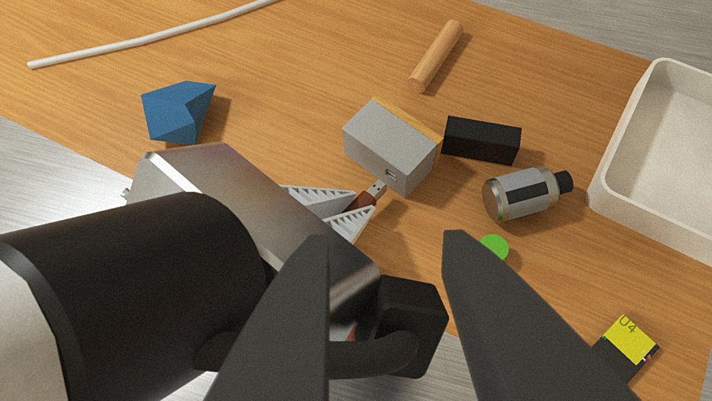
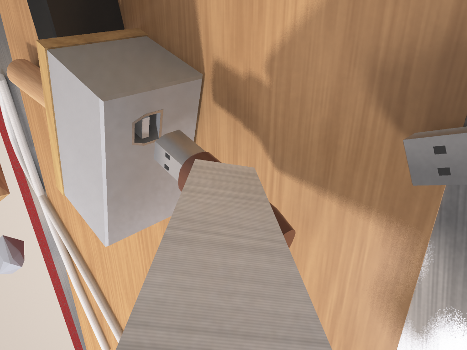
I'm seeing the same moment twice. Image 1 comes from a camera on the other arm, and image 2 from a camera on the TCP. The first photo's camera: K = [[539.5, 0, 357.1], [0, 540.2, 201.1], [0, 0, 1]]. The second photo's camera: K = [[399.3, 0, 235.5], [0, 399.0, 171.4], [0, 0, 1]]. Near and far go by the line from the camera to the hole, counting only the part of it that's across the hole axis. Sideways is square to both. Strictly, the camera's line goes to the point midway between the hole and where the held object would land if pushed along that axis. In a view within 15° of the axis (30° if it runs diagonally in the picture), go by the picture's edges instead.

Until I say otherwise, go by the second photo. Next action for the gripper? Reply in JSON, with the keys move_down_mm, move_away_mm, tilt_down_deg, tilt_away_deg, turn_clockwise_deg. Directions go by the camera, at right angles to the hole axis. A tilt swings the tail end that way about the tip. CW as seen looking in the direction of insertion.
{"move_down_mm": 0.1, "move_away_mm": 0.0, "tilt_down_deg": 0, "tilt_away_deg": 0, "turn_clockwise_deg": 0}
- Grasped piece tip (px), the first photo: [382, 184]
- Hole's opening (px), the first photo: [391, 174]
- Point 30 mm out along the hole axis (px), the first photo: [359, 207]
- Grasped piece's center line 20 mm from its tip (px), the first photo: [361, 206]
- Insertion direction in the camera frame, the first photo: [0.65, -0.68, 0.32]
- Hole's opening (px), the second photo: [147, 129]
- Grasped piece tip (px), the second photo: [165, 145]
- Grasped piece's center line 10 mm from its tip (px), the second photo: [189, 166]
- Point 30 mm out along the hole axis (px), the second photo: [219, 194]
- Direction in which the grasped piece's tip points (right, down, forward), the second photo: [-0.67, -0.55, 0.50]
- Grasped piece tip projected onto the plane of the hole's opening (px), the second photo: [147, 129]
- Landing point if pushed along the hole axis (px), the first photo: [391, 174]
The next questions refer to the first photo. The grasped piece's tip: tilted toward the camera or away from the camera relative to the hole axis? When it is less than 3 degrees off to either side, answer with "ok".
ok
